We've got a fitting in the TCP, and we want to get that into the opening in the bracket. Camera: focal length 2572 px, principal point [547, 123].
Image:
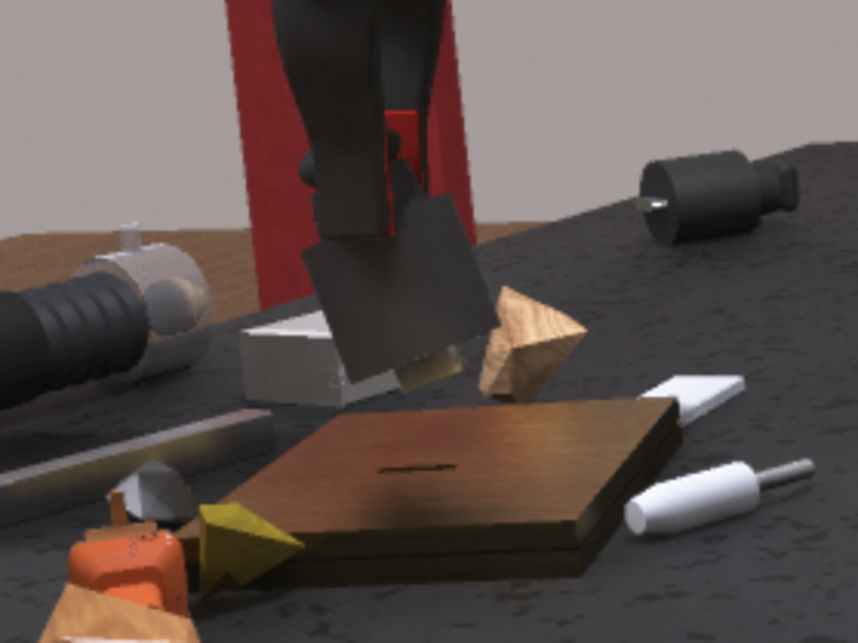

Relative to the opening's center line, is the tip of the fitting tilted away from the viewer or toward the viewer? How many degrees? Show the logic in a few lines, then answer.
If it were straight, the fitting would be seen about 80° from end-on
It's seen about 90° from end-on
Its back end leans 90 - 80 = 10° away from the viewer, so its tip points toward the viewer
Answer: 10° toward
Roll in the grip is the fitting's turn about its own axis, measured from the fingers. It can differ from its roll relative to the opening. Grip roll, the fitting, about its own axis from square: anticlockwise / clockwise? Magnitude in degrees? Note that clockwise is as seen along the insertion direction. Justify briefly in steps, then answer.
Across its tip, its midline runs from [406, 391] to [465, 369]
Square in the fingers, that would run from [401, 393] to [469, 367]
So it's rolled about 17° clockwise
Answer: 17° clockwise
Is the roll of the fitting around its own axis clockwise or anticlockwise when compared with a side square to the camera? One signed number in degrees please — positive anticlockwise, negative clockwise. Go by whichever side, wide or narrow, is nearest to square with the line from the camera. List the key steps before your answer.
Across its tip, its midline runs from [406, 391] to [465, 369]
Square to the camera, that would run from [400, 394] to [471, 366]
So it's rolled about 34° clockwise
Answer: -34
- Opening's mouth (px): [417, 468]
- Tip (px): [435, 380]
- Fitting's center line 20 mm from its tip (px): [403, 295]
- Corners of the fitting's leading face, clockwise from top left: [402, 393], [410, 390], [469, 367], [461, 370]
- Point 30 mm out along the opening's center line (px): [401, 327]
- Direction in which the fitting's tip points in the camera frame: [0.36, 0.93, -0.07]
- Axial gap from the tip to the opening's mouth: 13.3 mm
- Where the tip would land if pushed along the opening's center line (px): [442, 440]
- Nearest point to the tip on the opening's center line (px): [410, 406]
